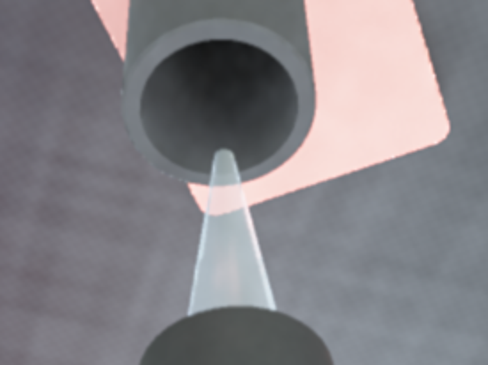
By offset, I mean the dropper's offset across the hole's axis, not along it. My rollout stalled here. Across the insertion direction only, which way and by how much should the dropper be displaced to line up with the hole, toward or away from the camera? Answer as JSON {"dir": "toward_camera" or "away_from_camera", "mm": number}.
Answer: {"dir": "toward_camera", "mm": 4.5}
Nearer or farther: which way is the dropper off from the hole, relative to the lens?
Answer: Farther
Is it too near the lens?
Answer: No
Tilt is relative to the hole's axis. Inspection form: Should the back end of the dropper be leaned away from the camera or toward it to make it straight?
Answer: The back end should be leaned 3° away from the camera.
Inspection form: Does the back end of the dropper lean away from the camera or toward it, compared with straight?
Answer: The back end leans 3° toward the camera.
